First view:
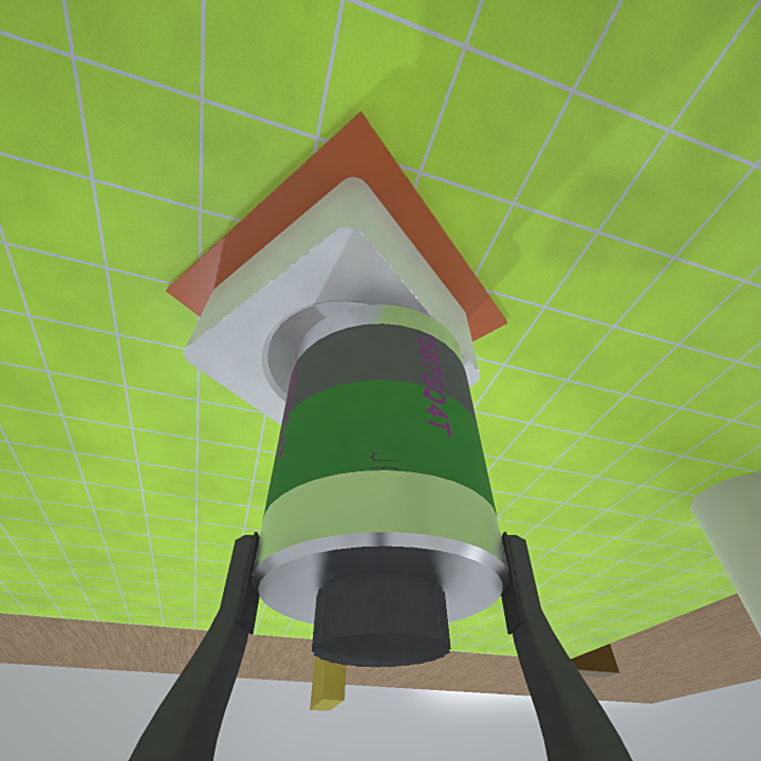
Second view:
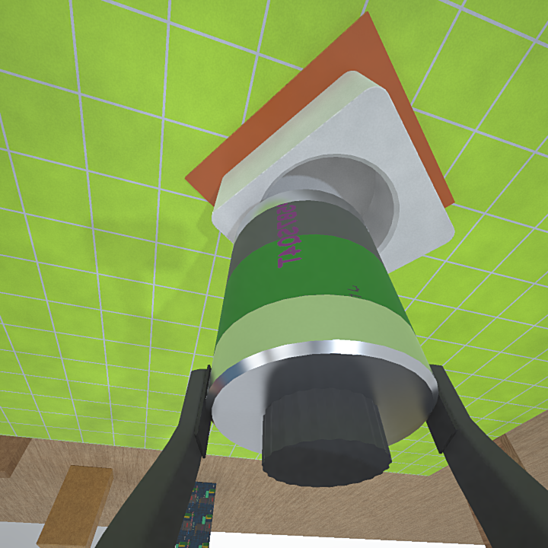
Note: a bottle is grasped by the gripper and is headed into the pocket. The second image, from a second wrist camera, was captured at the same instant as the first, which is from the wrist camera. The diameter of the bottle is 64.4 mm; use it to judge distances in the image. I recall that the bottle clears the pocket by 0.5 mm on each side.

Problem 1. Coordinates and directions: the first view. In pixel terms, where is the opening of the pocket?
(346, 370)

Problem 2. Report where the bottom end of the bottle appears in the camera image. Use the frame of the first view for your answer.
(378, 370)

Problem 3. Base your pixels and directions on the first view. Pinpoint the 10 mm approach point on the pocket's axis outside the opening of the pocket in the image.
(345, 387)

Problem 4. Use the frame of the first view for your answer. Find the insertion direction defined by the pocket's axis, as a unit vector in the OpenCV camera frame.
[0.00, -0.71, 0.71]

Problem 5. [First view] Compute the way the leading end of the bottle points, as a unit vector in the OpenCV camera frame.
[-0.01, -0.71, 0.70]

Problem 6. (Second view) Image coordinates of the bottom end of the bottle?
(300, 250)

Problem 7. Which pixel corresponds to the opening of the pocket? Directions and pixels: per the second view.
(326, 225)

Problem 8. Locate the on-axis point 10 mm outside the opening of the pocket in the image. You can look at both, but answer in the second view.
(329, 236)

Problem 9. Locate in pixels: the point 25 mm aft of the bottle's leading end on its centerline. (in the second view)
(304, 284)

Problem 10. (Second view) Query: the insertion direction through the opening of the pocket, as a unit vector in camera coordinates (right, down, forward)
[-0.01, -0.64, 0.77]

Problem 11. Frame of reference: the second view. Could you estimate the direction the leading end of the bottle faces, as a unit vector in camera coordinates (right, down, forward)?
[0.00, -0.64, 0.77]

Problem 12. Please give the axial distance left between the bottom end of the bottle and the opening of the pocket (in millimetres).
8.6

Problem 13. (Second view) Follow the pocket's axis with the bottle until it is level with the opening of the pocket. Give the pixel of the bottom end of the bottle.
(299, 240)

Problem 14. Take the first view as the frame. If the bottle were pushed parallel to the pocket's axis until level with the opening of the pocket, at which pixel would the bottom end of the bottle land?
(378, 355)

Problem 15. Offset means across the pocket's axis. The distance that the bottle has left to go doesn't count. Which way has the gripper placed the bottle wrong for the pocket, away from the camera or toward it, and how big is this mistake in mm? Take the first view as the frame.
Toward the camera, 9.0 mm.

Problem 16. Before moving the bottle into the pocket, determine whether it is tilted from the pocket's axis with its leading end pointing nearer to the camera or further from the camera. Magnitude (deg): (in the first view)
1° nearer

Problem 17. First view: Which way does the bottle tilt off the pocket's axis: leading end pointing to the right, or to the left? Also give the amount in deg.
1° left

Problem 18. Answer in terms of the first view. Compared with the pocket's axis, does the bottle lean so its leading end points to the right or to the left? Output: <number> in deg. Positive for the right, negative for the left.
-1

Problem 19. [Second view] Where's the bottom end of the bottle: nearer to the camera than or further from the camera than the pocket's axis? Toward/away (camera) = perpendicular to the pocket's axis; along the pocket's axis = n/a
further
